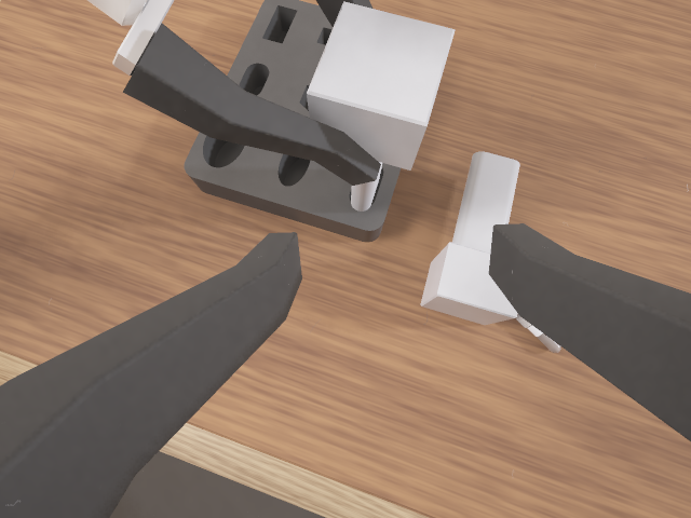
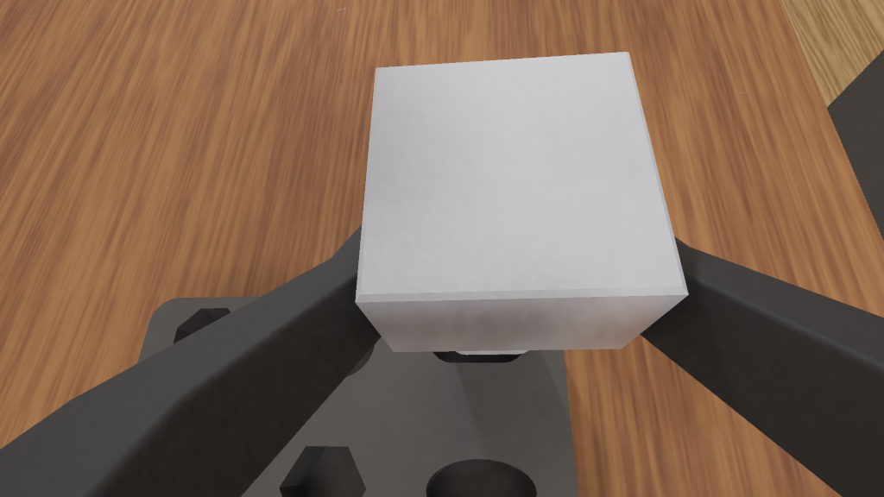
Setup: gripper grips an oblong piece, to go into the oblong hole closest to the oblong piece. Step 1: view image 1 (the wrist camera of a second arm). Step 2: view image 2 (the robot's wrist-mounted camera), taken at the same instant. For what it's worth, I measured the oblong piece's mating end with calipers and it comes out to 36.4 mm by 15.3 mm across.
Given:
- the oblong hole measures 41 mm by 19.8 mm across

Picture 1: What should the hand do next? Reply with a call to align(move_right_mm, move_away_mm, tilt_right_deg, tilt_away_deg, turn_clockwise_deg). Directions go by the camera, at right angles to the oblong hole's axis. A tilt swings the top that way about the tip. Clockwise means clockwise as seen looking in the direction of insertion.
align(0.5, 6.0, 0, 0, 1)
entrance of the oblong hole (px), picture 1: (366, 183)
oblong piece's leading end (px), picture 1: (365, 189)
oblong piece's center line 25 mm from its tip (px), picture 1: (367, 172)
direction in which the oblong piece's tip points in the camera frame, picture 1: [-0.01, 0.26, 0.96]
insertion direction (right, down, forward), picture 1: [-0.01, 0.26, 0.96]
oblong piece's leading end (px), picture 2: (491, 336)
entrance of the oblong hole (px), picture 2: (477, 339)
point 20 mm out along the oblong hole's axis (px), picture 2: (476, 326)
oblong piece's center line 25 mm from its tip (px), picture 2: (492, 319)
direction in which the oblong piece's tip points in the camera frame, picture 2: [0.08, 0.42, 0.90]
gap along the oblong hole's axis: 3 mm
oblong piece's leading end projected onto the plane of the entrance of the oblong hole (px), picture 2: (491, 338)
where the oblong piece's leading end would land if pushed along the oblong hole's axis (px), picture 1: (365, 191)
